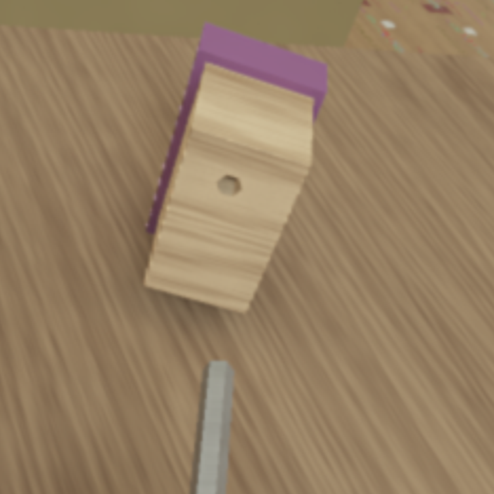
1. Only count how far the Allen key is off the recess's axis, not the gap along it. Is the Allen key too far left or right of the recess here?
right
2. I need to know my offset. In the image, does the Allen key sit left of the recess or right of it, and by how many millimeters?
Right of it, 3 mm
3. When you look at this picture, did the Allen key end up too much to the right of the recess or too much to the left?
right
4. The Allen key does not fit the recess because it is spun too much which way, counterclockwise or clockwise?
counterclockwise
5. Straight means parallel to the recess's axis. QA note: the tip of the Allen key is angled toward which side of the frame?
Left
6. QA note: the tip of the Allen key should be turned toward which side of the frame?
Right
